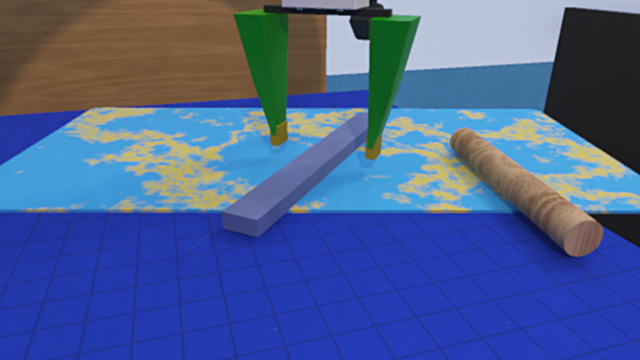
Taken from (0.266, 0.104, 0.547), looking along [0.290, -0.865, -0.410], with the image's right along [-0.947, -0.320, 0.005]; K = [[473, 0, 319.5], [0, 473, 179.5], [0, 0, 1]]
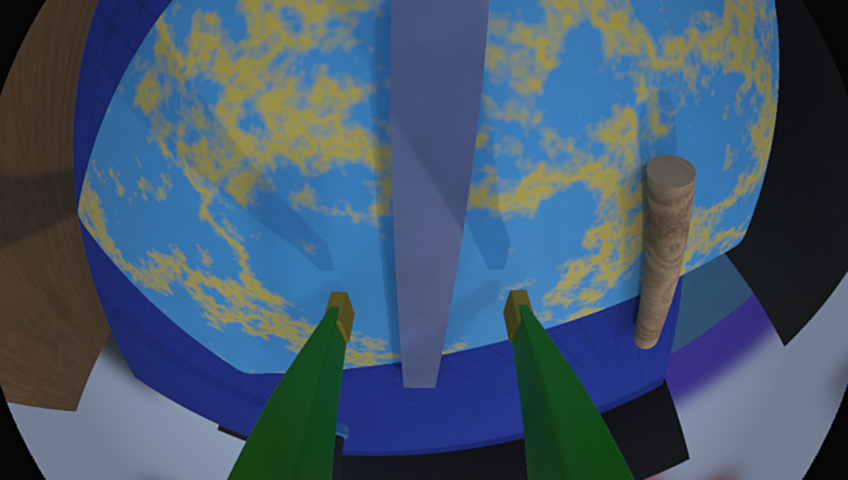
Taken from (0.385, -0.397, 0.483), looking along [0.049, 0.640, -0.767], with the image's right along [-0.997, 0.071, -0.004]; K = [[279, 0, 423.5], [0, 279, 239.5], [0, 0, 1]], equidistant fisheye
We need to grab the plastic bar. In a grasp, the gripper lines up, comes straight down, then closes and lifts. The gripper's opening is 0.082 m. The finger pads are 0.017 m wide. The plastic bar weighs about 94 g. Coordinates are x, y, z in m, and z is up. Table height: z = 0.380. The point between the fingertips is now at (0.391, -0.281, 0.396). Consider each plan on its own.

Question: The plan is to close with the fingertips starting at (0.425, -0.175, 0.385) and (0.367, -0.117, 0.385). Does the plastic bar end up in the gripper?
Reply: No.

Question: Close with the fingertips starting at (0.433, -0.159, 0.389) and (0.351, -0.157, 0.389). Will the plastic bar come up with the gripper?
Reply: Yes

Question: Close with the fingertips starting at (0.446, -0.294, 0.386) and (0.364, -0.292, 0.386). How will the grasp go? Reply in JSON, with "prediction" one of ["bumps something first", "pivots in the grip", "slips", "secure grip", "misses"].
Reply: {"prediction": "secure grip"}

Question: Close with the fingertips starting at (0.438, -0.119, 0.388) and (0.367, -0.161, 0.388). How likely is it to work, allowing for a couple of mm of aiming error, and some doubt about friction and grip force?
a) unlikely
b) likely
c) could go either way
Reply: a

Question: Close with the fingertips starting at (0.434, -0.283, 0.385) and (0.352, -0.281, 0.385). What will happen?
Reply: It's held firmly, and lifts cleanly.

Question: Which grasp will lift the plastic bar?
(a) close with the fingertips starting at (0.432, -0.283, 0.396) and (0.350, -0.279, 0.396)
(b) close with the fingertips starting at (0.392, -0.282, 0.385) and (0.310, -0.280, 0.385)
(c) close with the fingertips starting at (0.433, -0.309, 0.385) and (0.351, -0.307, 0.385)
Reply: (c)

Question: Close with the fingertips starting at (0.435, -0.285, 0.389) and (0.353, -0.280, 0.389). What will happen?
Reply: It's held firmly, and lifts cleanly.

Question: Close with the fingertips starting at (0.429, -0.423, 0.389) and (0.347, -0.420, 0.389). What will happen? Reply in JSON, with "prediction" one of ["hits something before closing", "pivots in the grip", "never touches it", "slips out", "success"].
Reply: {"prediction": "success"}
